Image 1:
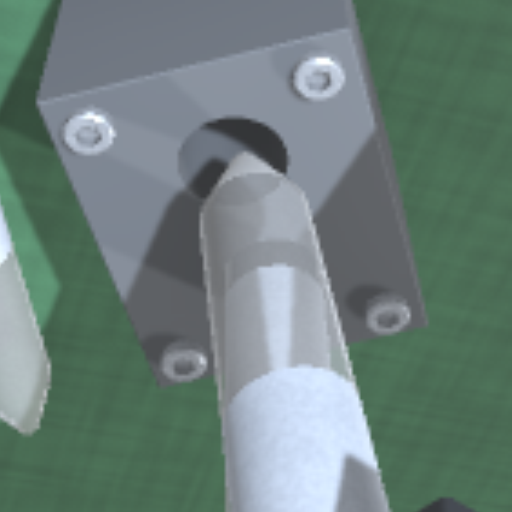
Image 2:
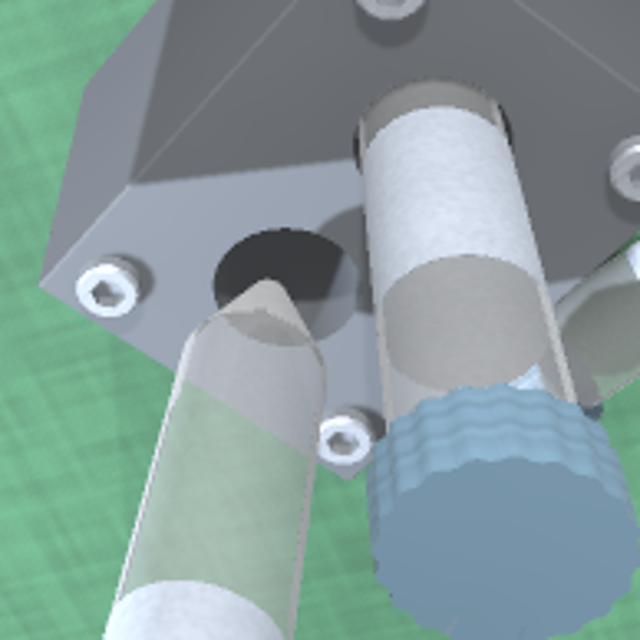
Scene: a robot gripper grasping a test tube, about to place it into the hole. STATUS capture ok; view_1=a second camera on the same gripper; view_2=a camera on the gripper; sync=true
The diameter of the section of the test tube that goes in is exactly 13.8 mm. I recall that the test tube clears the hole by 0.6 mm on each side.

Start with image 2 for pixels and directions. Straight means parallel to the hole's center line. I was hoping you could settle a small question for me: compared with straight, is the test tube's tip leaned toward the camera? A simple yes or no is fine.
No

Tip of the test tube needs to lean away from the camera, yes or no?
No

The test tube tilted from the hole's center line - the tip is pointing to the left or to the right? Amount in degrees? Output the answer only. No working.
6° right

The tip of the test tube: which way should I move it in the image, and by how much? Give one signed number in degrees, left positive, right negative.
6°

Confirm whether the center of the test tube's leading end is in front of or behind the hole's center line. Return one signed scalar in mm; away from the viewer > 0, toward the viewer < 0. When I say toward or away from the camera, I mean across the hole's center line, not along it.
-0.6

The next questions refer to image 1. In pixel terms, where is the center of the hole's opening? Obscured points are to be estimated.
(233, 162)

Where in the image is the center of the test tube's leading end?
(244, 163)

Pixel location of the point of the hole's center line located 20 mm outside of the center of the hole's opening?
(234, 267)

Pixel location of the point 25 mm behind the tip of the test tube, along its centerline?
(267, 286)

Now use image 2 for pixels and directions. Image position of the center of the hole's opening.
(286, 288)

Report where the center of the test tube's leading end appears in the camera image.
(269, 293)

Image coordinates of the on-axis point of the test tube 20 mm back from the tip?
(242, 425)

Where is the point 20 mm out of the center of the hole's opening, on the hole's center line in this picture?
(287, 424)

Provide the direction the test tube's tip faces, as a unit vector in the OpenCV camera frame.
[0.21, -0.45, 0.87]

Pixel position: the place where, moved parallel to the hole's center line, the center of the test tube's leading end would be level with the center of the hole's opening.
(269, 283)

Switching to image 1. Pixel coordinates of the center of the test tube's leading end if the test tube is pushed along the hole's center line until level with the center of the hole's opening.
(244, 155)
